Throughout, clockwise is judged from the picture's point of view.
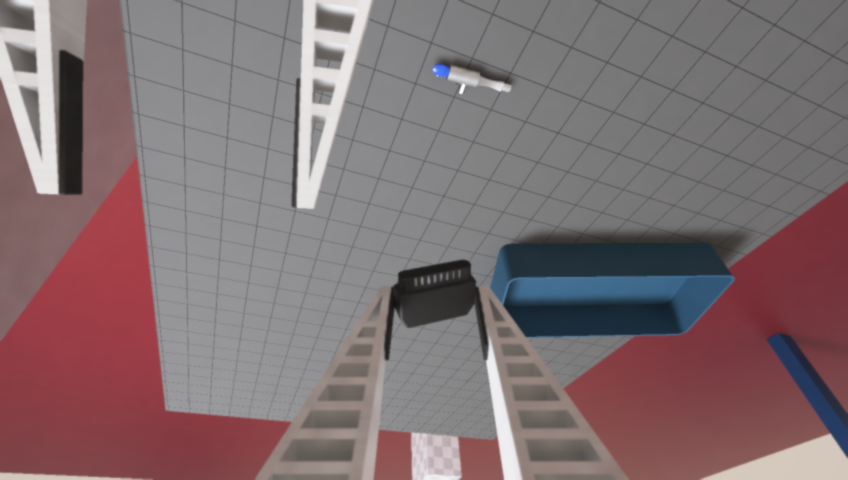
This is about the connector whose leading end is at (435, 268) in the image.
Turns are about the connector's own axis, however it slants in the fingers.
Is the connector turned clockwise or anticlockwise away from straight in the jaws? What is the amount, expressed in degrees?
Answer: 18.4° anticlockwise
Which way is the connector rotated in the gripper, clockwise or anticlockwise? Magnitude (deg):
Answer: 18.4° anticlockwise
